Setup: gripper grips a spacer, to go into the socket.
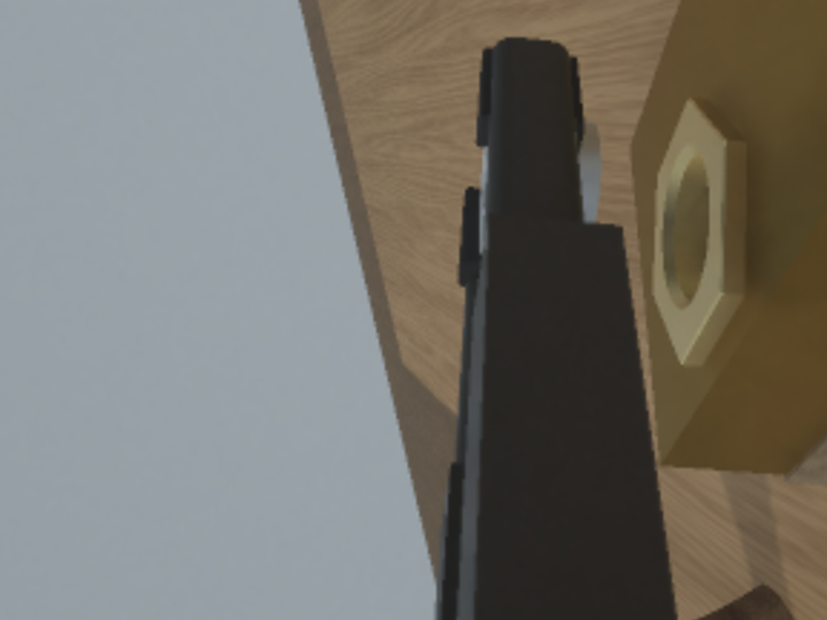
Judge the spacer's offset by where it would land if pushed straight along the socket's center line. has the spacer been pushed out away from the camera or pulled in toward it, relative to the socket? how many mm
pulled in toward the camera, 5.3 mm
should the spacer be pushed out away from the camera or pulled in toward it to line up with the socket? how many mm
pushed out away from the camera, 5.3 mm
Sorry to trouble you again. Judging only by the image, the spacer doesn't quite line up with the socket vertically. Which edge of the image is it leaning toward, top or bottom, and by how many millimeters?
Top, 6.3 mm
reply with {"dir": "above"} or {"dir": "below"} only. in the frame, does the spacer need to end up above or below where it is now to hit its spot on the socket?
{"dir": "below"}
